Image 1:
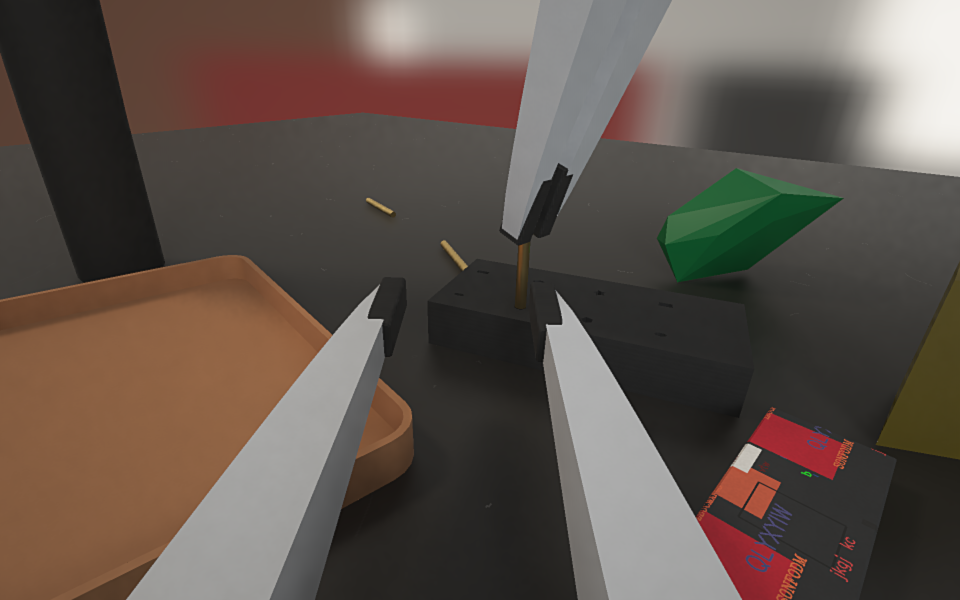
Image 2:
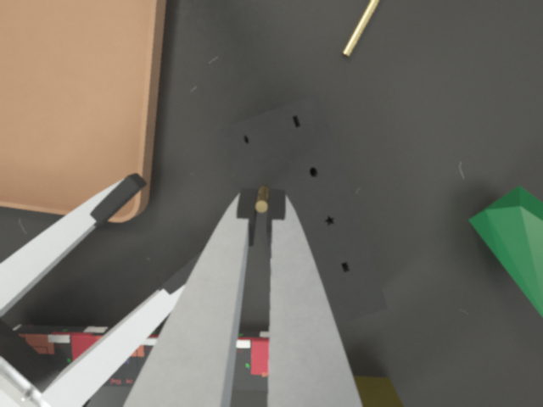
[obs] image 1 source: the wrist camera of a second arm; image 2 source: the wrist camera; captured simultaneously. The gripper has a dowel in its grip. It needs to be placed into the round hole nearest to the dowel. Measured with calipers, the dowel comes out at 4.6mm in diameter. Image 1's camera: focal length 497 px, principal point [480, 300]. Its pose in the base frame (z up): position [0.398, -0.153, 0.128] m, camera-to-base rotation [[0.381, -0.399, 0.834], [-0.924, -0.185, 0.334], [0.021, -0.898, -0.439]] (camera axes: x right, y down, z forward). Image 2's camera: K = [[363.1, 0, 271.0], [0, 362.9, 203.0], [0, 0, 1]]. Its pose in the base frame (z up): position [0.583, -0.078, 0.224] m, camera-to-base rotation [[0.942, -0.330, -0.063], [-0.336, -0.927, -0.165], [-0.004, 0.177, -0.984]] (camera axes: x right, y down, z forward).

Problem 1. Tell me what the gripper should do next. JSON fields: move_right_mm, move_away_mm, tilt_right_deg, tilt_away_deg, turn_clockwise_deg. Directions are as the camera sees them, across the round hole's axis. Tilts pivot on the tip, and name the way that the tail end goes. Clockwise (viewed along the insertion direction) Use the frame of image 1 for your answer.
{"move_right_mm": 0.0, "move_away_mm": 0.1, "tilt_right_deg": 0, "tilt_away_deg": 0, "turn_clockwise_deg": 0}
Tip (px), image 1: [520, 306]
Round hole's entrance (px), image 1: [520, 306]
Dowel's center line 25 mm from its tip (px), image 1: [524, 248]
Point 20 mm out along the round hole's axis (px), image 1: [523, 260]
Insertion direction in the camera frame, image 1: [-0.02, 0.90, 0.44]
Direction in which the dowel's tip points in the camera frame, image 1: [-0.02, 0.90, 0.44]
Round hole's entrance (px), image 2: [264, 189]
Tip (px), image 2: [264, 189]
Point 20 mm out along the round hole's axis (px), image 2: [263, 195]
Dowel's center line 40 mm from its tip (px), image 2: [262, 203]
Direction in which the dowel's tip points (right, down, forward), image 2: [0.00, -0.18, 0.98]
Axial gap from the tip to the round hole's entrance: 0 mm
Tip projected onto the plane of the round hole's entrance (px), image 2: [264, 189]
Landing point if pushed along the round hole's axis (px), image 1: [520, 306]
